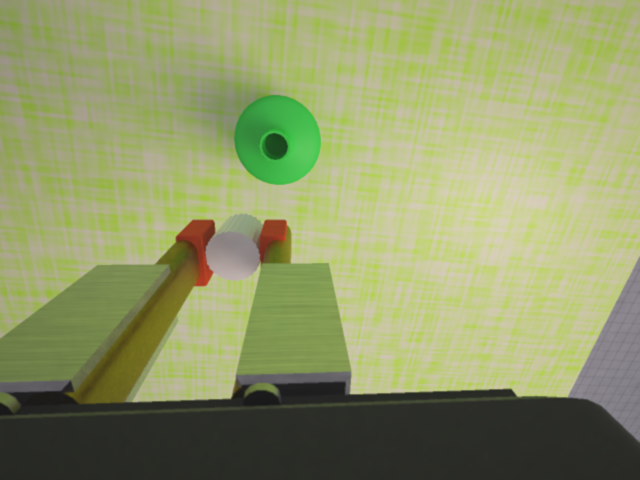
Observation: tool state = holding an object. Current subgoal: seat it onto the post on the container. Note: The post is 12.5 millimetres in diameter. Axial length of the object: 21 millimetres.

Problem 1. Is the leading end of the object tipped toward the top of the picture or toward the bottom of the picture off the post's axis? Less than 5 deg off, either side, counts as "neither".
neither
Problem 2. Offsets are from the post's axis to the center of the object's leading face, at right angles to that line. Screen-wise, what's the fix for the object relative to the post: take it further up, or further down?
Take it further up on the screen.
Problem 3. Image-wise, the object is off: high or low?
Low
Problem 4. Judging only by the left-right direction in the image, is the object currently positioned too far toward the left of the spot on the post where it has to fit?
Yes
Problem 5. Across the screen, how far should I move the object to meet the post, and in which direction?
13.3 mm to the right
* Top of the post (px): (274, 146)
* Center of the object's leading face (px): (243, 235)
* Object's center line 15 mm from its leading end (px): (236, 250)
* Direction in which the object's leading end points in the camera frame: [-0.04, -0.36, 0.93]
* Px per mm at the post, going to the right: 2.5
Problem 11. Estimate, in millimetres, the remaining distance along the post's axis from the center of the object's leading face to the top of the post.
Hard to tell from nearly end-on: roughly 5 to 20 mm. A side view would settle it.
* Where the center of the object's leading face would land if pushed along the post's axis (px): (247, 226)
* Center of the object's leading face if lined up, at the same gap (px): (272, 149)
